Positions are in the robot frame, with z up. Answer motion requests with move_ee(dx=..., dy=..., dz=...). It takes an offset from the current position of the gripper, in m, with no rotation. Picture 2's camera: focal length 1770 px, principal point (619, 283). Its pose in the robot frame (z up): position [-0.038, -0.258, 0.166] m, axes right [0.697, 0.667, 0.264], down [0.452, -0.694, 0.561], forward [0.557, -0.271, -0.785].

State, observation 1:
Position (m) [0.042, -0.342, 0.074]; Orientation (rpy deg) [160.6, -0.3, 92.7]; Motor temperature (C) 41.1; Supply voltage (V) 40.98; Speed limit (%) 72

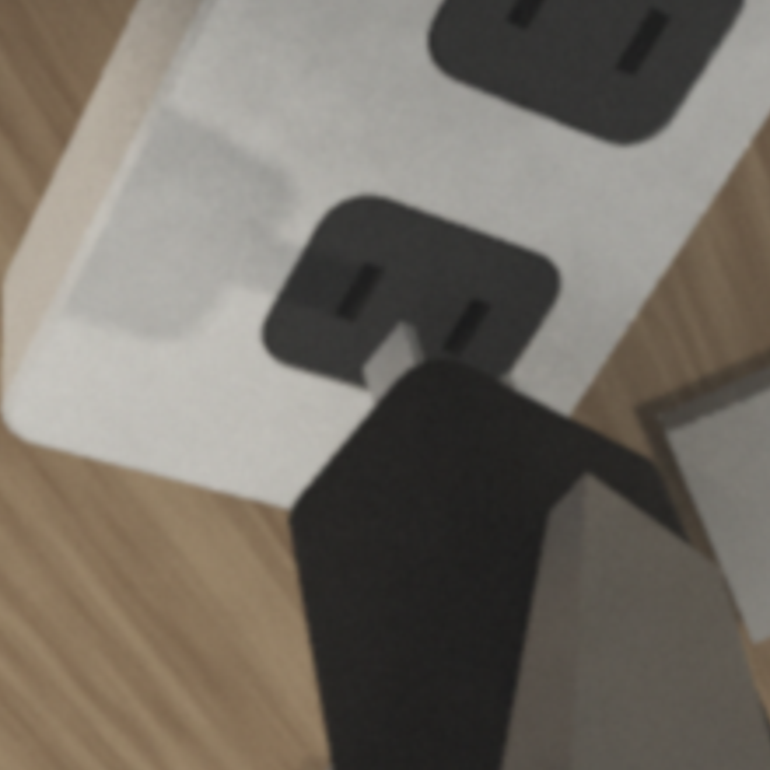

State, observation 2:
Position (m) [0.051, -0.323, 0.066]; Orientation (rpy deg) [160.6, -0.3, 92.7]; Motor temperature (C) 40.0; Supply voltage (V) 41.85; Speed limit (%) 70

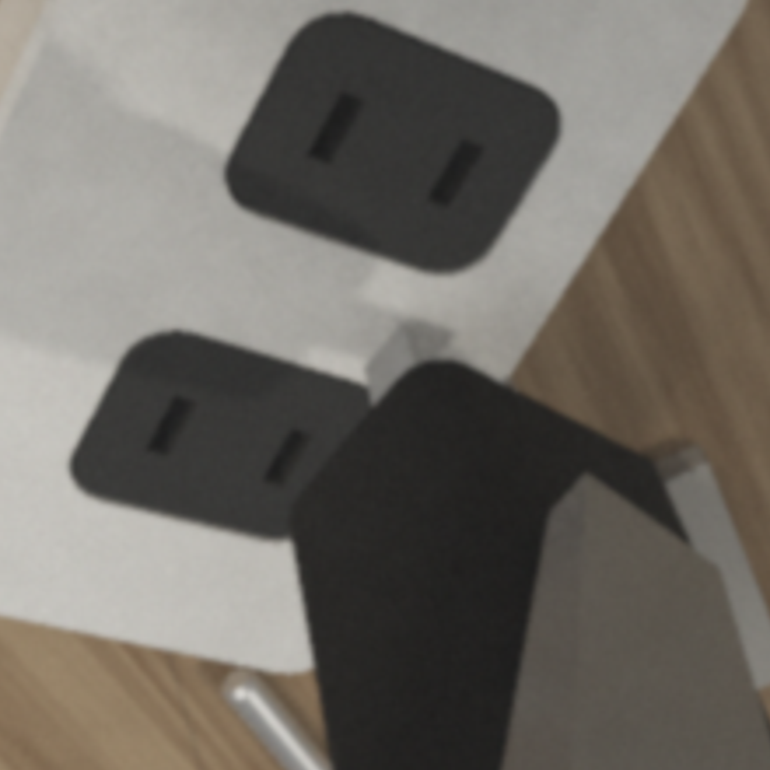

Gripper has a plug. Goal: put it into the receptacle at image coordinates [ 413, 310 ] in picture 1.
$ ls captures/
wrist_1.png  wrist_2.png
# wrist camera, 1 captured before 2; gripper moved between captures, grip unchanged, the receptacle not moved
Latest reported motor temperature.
40.0 C
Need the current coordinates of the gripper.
[0.051, -0.323, 0.066]
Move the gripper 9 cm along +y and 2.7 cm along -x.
move_ee(dx=-0.027, dy=0.090, dz=0.000)
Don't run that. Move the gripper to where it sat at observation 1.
move_ee(dx=-0.009, dy=-0.019, dz=0.008)
